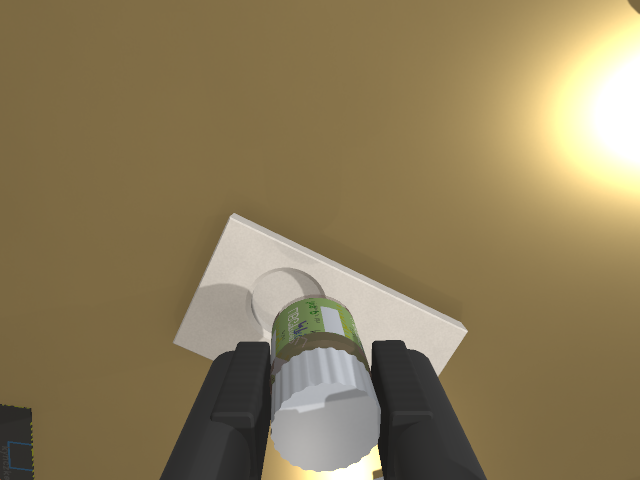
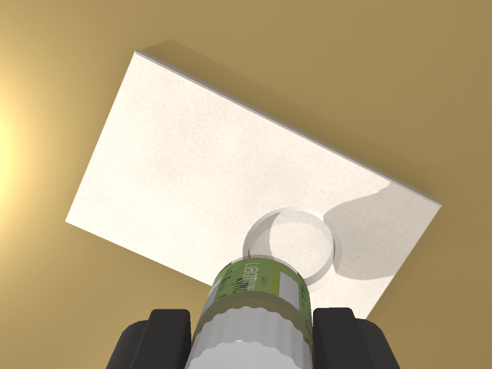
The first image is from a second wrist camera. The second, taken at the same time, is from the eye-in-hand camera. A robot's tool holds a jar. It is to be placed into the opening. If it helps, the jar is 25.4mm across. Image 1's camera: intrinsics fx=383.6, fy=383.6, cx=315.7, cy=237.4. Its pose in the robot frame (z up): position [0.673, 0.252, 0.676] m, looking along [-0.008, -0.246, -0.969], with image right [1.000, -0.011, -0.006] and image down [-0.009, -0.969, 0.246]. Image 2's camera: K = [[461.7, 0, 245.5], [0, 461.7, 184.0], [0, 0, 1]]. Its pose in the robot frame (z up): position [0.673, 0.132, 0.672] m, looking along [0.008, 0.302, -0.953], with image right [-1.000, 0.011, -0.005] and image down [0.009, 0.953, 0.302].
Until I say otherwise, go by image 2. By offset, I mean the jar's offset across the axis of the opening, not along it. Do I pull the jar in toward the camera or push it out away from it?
Pull it in toward the camera, 0.9 mm.
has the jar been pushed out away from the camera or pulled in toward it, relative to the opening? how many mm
pushed out away from the camera, 0.9 mm
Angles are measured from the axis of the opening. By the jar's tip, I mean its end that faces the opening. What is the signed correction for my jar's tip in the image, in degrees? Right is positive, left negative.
-5°
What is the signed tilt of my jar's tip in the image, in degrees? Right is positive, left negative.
5°
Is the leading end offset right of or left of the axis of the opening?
Left
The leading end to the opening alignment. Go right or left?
Right
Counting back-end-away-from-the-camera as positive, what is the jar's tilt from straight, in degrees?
-5 degrees
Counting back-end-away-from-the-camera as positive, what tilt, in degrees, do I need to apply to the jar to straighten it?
5 degrees
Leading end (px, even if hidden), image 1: (313, 328)
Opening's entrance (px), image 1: (286, 306)
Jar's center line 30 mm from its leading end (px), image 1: (323, 397)
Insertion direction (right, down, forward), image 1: [0.01, -0.25, 0.97]
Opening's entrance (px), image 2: (292, 253)
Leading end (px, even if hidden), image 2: (260, 297)
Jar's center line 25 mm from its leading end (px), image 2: (252, 354)
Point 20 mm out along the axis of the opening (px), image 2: (299, 287)
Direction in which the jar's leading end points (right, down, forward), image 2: [0.10, -0.23, 0.97]
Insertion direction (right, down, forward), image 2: [0.00, -0.30, 0.95]
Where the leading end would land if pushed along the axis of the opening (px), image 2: (258, 260)
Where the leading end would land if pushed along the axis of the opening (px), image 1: (313, 300)
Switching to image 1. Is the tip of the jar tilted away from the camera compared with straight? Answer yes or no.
no
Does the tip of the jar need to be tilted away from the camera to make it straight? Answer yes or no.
yes
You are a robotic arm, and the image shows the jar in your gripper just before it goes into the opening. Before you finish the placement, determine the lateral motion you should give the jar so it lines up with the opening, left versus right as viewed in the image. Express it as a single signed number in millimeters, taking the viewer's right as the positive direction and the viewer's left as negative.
-9.8 mm
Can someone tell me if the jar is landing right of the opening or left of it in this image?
It's landing right of it.
